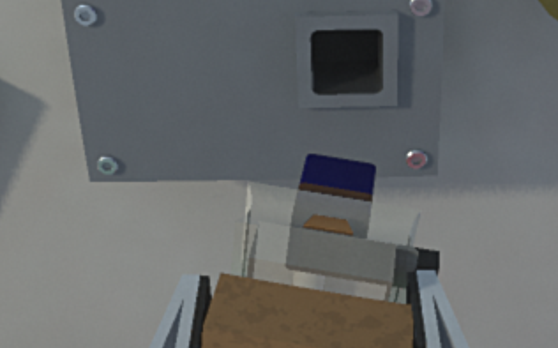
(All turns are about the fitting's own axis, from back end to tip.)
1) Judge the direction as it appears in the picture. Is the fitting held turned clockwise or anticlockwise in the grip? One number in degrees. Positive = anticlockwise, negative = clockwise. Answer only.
-8.1
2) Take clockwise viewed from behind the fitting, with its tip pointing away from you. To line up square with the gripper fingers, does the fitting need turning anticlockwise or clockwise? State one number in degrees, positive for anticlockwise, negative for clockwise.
8.1
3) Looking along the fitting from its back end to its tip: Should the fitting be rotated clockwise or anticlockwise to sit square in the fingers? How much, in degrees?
8.1° anticlockwise
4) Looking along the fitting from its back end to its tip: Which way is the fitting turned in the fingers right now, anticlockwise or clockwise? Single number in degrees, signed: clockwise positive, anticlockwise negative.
8.1
